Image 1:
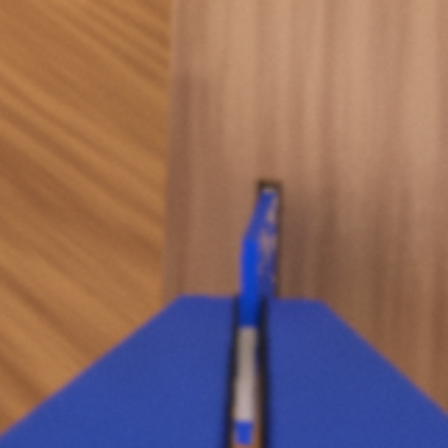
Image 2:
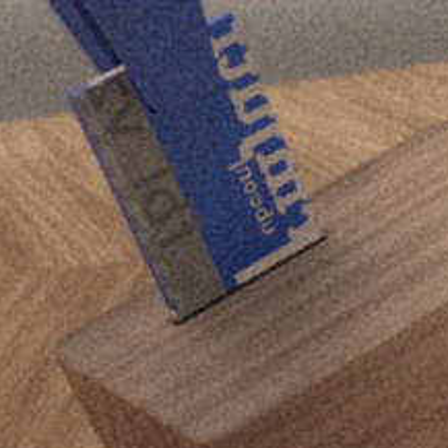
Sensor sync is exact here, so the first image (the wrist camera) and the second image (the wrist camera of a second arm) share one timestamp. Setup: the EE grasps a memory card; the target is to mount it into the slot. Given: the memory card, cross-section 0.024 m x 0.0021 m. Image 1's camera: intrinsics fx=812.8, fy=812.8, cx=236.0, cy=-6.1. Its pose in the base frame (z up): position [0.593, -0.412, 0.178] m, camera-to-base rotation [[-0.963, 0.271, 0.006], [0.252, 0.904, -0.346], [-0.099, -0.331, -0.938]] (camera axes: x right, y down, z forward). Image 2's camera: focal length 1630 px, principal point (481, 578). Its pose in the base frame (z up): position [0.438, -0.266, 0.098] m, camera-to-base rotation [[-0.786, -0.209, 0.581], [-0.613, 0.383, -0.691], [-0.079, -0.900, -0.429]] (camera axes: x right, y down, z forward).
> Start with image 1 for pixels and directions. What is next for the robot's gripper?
It's lined up and straight, so guide it straight in.
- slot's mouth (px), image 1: (266, 263)
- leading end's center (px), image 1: (267, 266)
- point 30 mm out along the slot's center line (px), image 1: (247, 332)
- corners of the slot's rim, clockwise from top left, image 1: (258, 182), (279, 183), (274, 344), (253, 343)
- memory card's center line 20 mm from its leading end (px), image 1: (256, 308)
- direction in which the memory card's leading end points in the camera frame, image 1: [0.12, 0.05, 0.99]
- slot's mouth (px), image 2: (252, 276)
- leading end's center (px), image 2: (249, 276)
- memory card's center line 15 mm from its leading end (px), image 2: (204, 176)
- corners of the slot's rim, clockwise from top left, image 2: (170, 318), (320, 230), (332, 234), (180, 323)
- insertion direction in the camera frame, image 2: [0.31, 0.78, 0.55]
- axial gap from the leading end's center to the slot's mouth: 0.000 m
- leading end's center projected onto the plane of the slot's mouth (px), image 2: (250, 277)
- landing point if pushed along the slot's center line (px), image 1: (267, 265)
